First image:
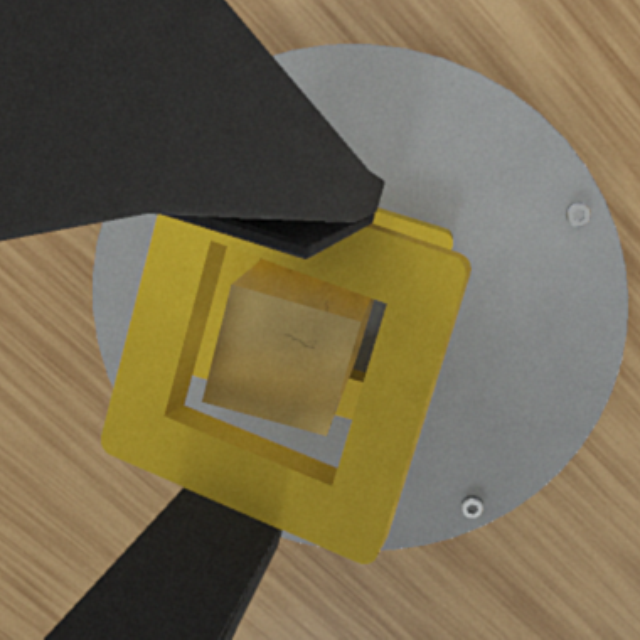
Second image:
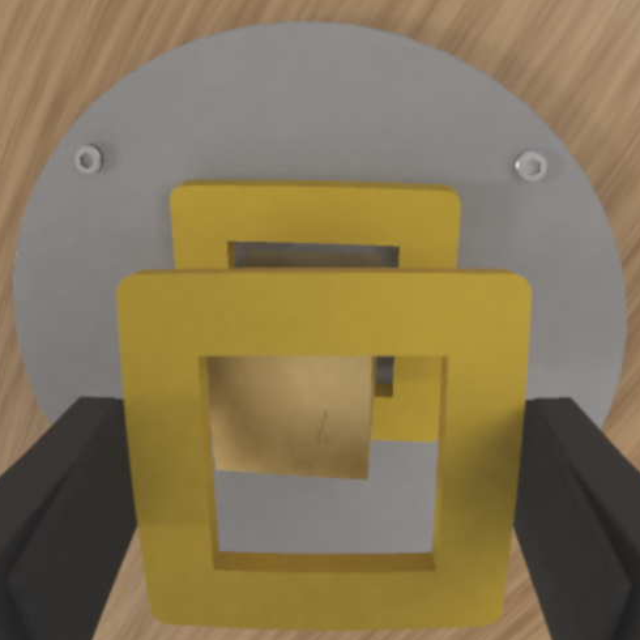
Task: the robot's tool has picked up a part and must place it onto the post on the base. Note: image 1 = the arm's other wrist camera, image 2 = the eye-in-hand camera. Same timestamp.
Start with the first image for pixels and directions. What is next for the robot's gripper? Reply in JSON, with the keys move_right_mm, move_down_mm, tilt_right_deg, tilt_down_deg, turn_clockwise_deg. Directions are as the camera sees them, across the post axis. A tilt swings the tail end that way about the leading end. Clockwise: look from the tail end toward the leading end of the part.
{"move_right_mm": -3.9, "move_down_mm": 5.7, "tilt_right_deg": 11, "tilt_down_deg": 8, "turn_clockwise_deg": 1}
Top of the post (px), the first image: [280, 362]
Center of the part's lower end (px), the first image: [286, 353]
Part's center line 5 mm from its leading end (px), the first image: [272, 361]
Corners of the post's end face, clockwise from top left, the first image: [231, 284], [361, 321], [326, 436], [201, 402]
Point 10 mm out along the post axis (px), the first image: [264, 386]
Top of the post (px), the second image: [287, 410]
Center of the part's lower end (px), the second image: [324, 456]
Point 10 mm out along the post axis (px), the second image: [277, 448]
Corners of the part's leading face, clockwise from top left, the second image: [127, 269], [521, 268], [493, 605], [160, 603]
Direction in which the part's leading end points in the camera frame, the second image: [0.00, -0.21, 0.98]
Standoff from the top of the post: 8.6 mm
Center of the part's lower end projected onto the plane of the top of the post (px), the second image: [330, 423]
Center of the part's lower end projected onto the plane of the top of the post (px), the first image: [298, 335]
